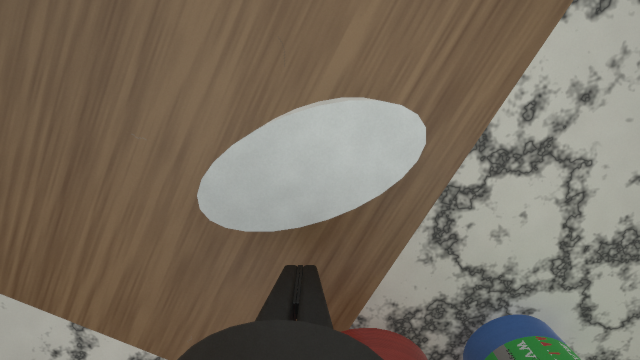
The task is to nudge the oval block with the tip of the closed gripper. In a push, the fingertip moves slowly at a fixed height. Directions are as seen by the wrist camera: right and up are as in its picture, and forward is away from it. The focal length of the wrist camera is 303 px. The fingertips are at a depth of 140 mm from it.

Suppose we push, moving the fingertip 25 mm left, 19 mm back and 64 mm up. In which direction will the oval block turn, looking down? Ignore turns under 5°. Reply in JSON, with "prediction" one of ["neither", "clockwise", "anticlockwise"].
{"prediction": "clockwise"}

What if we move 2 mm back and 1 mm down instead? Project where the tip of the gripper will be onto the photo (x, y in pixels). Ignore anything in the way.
(300, 275)
